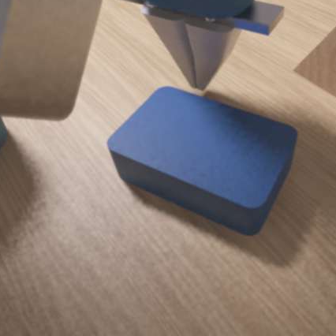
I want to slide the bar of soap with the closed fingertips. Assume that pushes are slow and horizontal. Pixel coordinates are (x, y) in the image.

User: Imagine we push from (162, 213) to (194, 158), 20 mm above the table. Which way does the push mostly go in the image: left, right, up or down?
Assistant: up

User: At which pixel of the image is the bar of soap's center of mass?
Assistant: (204, 153)

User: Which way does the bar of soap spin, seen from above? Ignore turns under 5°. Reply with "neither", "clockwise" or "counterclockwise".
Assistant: neither
